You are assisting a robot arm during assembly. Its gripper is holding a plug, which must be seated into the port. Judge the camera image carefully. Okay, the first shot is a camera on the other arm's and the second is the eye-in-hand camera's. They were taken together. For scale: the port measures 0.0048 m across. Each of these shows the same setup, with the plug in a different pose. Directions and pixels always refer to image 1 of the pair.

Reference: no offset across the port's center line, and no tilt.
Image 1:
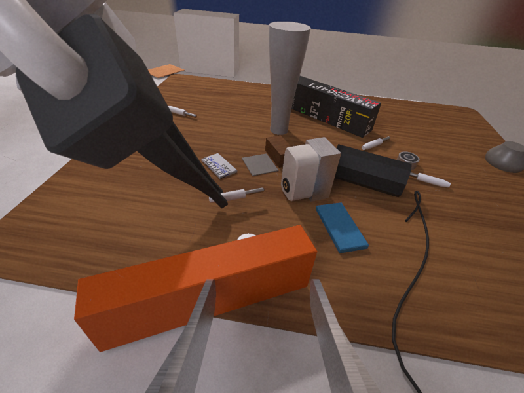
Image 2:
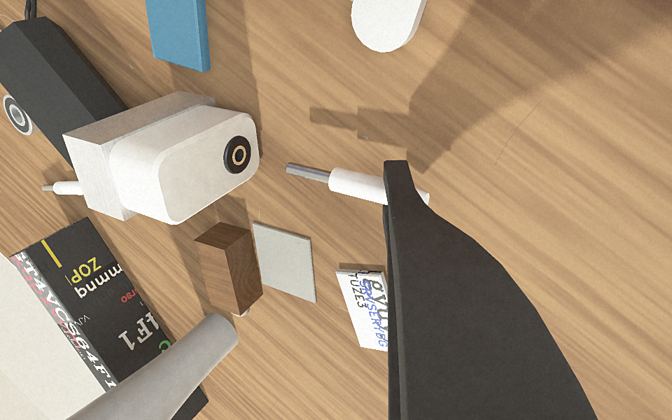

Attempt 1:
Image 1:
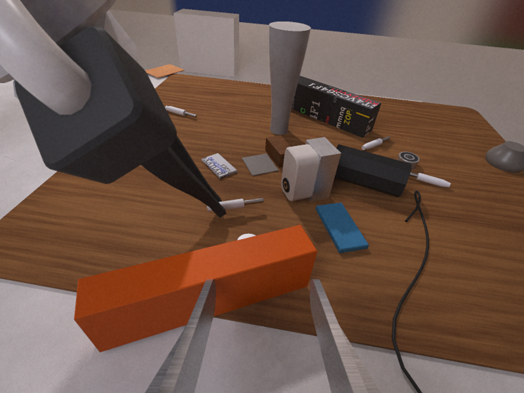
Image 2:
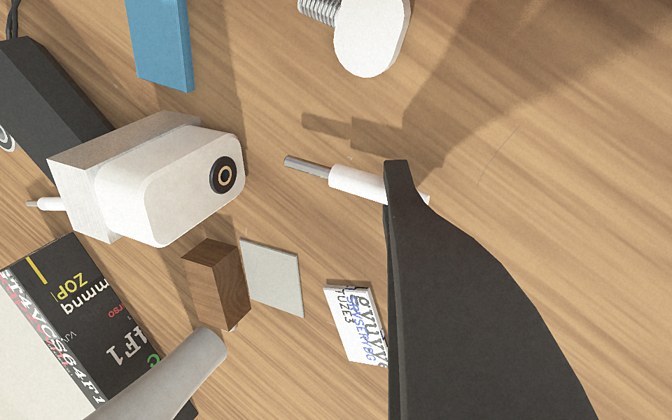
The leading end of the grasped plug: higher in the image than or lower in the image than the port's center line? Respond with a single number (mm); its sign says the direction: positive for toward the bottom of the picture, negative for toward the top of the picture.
9
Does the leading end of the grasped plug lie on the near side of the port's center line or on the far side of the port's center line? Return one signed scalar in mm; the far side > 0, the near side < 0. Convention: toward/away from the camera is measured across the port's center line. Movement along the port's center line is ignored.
-4
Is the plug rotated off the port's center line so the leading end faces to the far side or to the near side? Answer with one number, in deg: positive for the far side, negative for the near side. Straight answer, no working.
-3
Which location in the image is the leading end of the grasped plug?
(263, 200)
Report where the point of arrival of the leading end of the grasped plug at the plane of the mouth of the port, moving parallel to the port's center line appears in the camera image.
(289, 194)
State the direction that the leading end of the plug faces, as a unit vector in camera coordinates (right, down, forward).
[0.96, -0.14, 0.24]

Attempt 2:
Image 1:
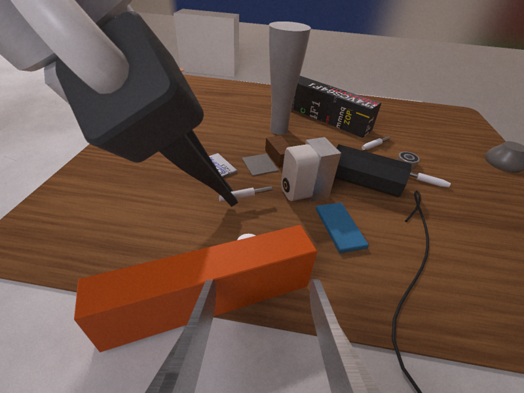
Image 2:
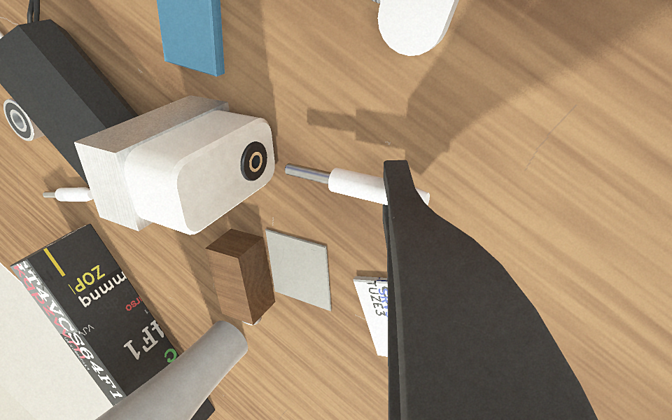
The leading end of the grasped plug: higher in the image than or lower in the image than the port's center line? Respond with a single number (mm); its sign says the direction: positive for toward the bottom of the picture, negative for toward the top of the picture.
0
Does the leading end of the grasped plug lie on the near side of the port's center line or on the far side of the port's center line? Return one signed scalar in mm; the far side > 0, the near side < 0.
0
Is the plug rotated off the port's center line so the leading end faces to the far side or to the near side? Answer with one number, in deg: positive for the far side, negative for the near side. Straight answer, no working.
0
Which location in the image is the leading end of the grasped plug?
(272, 188)
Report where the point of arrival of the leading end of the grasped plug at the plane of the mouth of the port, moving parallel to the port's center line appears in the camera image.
(285, 185)
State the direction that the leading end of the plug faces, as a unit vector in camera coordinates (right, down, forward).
[0.93, -0.19, 0.30]

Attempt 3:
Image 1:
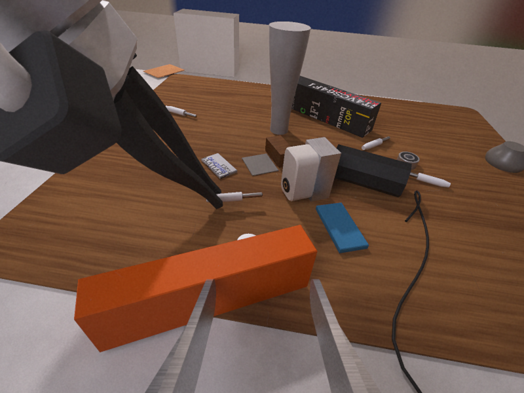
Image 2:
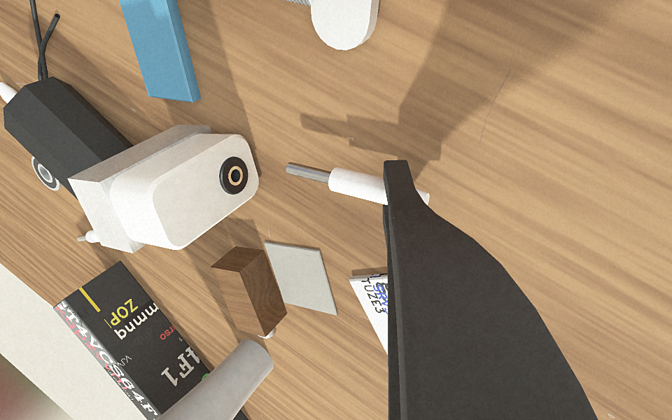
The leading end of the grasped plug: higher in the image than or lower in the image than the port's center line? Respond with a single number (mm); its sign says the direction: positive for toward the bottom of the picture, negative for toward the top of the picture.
4
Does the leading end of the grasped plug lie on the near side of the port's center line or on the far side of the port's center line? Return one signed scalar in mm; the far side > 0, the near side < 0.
-1
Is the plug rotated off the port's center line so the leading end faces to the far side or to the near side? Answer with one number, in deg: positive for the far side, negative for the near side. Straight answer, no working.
-8
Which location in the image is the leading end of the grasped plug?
(262, 194)
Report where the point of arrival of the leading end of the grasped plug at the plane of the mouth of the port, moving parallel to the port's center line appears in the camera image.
(286, 189)
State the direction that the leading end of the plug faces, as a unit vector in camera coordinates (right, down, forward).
[0.98, -0.09, 0.17]

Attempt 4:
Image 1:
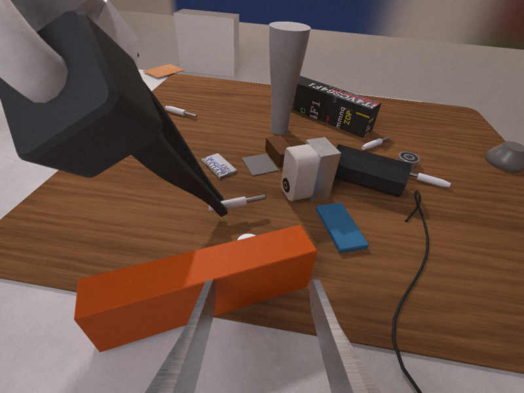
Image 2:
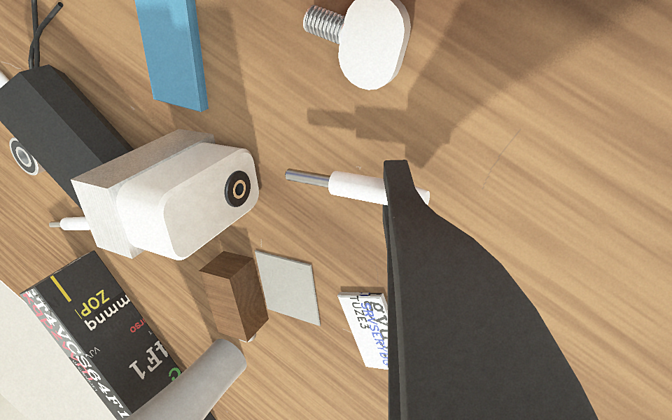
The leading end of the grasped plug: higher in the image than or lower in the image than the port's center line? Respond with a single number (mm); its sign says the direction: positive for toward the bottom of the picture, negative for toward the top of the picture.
7
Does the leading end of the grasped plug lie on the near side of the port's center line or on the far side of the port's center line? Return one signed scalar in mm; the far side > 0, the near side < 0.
-8
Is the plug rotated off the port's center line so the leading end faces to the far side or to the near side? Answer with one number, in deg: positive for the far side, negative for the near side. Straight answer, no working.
0
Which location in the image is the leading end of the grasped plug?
(265, 196)
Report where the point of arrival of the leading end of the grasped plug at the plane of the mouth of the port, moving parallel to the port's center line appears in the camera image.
(290, 191)
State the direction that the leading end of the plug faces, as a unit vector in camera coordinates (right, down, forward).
[0.94, -0.19, 0.30]

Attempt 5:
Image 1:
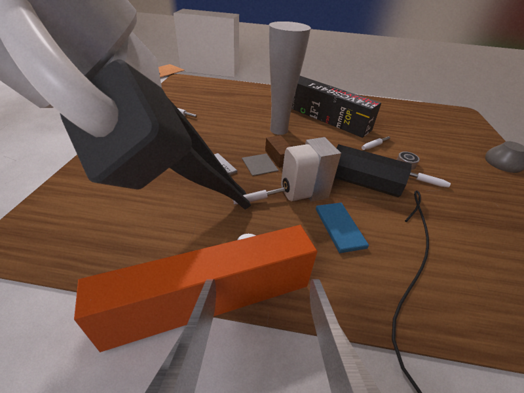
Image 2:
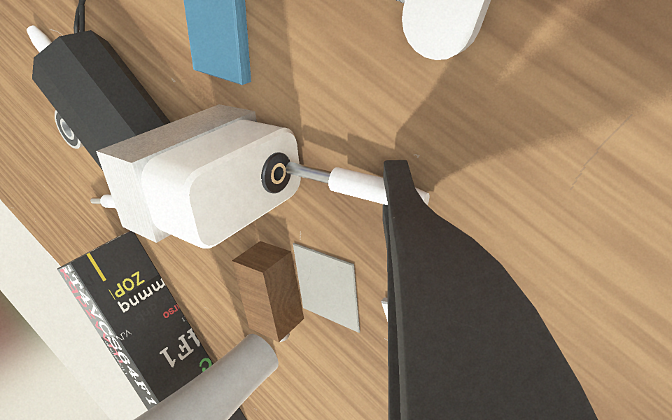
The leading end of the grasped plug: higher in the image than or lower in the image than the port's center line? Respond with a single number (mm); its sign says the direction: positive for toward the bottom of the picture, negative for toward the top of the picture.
4
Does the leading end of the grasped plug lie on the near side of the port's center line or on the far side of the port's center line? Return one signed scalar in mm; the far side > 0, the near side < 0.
3
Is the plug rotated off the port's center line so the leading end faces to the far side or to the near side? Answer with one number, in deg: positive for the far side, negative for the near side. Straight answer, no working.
-6
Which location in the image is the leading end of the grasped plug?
(284, 189)
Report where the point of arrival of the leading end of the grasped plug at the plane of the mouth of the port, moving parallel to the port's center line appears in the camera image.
(285, 189)
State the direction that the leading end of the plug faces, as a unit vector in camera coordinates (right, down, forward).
[0.95, -0.23, 0.20]
